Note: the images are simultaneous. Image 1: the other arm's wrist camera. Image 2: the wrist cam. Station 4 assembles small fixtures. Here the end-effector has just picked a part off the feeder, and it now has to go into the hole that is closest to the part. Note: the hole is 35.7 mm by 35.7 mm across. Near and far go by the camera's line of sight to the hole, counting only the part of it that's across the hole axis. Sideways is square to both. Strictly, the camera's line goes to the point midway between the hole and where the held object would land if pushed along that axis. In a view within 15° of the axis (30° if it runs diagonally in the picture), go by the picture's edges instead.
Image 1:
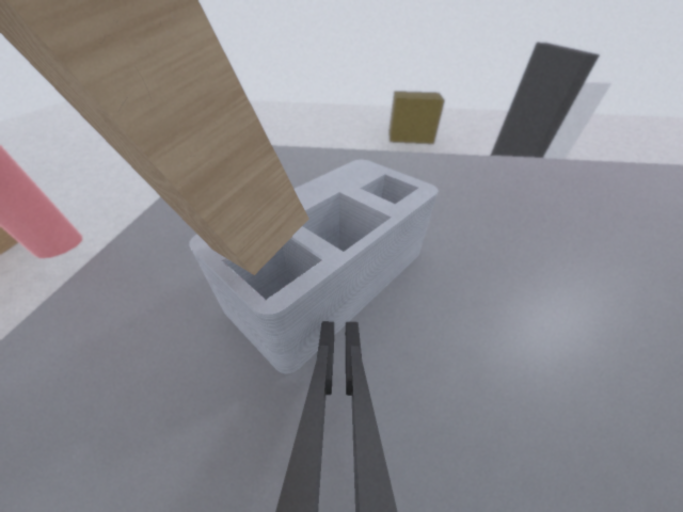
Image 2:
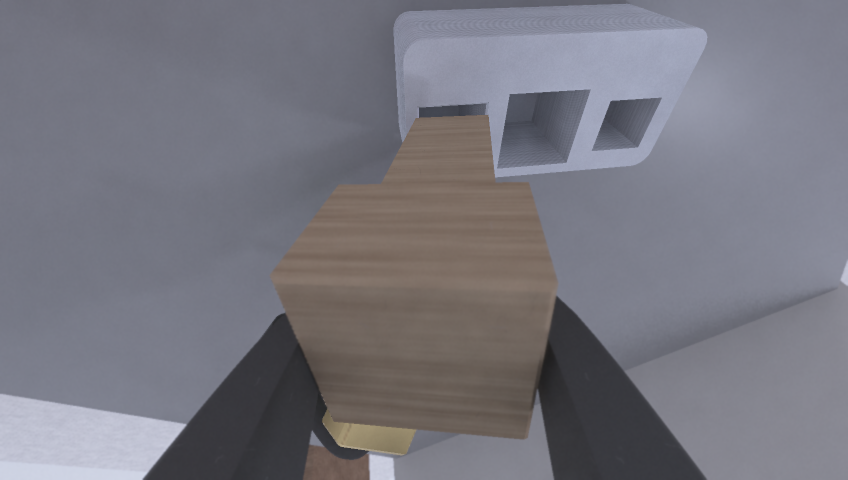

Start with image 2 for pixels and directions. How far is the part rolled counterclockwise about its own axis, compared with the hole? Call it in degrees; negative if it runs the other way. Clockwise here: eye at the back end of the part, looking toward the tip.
4.1

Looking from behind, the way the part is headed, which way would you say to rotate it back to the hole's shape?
Clockwise.

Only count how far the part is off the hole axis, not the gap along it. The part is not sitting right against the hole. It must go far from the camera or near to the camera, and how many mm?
Far from the camera, by 2.8 mm.

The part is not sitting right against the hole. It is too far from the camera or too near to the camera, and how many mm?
Too near to the camera, by 2.8 mm.

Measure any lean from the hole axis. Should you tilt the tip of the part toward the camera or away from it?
toward

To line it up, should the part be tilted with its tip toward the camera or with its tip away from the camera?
Tilt it 14.9° with its tip toward the camera.

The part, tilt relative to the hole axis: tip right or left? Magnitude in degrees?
10.4° right

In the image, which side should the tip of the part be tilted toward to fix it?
Left

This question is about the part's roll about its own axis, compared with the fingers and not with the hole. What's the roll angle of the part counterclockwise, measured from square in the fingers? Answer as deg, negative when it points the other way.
0.2
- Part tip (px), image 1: (259, 234)
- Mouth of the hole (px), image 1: (273, 259)
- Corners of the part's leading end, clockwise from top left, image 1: (212, 250), (263, 204), (309, 218), (254, 275)
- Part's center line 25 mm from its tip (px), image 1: (227, 191)
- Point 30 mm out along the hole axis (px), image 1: (261, 210)
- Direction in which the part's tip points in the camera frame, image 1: [0.29, 0.62, 0.73]
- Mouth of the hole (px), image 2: (451, 138)
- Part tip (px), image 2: (452, 151)
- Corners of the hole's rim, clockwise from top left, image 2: (419, 108), (486, 104), (479, 163), (419, 168)
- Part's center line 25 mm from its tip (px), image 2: (449, 171)
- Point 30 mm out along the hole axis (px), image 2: (463, 167)
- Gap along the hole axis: 17.1 mm
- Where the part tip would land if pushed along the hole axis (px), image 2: (446, 135)
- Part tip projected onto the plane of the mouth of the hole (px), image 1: (266, 261)
